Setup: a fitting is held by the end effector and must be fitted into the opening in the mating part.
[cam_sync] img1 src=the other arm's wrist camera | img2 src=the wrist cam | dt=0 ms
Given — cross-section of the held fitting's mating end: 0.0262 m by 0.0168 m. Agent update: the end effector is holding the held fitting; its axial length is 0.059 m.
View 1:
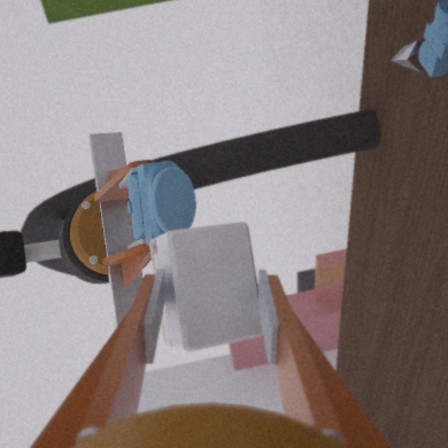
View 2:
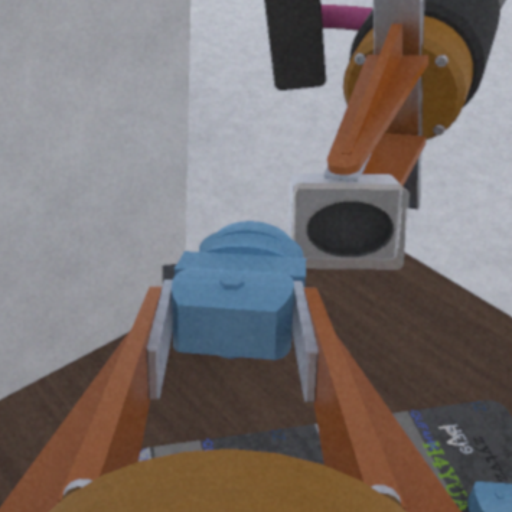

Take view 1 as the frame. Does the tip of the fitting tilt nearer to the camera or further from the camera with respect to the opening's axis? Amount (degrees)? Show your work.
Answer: Tip at [176, 200]
50 mm back along its center line: [148, 205]
If it were straight, that would be at [146, 219]
The difference has a component of 6.3 px further from the camera
At about 2.06 px/mm, that's 6.3 / 2.06 = 3.1 mm
Its back end leans asin(3.1 / 50) = 4° that way, so its tip points nearer to the camera
=> 4° nearer
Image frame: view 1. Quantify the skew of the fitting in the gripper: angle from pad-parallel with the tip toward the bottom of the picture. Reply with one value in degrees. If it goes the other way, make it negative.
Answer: 7
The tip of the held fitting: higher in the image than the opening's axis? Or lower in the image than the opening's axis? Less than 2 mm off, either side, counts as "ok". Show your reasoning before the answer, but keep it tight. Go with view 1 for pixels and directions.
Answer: Tip at [176, 200], opening at [194, 286]
Gap along the axis ≈ 11.6 mm
Pushed straight in, it lands at [185, 195]
Its miss has a component of 88.9 px toward the top of the picture
Scale that way ≈ 2.8 px/mm
Offset = 88.9 / 2.8 = 31.8 mm
=> higher
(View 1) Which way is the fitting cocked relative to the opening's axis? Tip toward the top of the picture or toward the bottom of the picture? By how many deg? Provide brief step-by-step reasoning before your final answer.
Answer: Tip at [176, 200]
50 mm back along its center line: [148, 205]
If it were straight, that would be at [146, 219]
The difference has a component of 12.8 px toward the top of the picture
At about 2.13 px/mm, that's 12.8 / 2.13 = 6.0 mm
Its back end leans asin(6.0 / 50) = 7° that way, so its tip points toward the bottom of the picture
=> 7° down
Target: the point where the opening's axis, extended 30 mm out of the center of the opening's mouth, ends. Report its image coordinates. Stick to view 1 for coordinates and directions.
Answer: [171, 288]
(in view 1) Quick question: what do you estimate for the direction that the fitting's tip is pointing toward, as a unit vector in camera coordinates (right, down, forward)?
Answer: [0.32, 0.01, -0.95]
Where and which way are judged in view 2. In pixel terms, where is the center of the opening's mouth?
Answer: [350, 229]
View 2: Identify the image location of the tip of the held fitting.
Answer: [252, 244]
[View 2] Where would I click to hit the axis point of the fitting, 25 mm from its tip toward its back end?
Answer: [243, 275]
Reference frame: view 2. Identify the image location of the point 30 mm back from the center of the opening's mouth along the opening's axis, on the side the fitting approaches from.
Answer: [367, 260]
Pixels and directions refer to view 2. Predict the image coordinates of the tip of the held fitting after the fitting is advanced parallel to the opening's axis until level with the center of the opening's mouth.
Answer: [252, 233]
